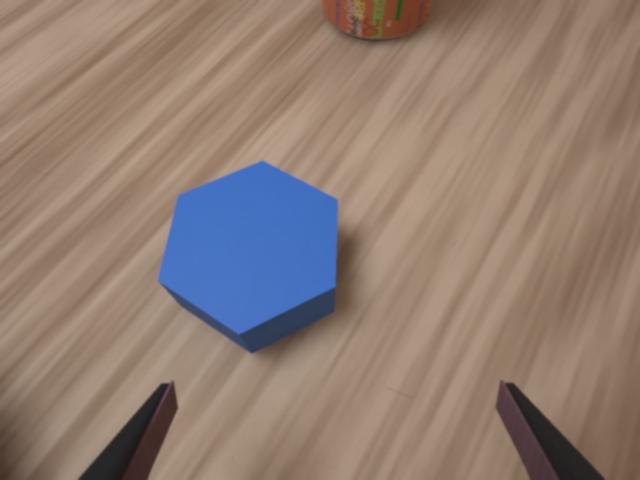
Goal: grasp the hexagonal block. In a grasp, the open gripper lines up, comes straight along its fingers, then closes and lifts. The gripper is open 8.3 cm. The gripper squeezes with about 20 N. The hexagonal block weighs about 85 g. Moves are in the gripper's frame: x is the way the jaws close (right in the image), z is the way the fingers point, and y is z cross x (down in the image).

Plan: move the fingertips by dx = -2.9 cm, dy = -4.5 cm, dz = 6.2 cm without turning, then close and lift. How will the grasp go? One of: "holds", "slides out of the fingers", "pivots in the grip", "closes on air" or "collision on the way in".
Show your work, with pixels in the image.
Open fingertips: (135, 170) and (368, 168)
Their height above the table: 4.6 cm
Way in: clear.
Between the pads: nothing. They close 2.0 cm to the side of it.
Answer: closes on air
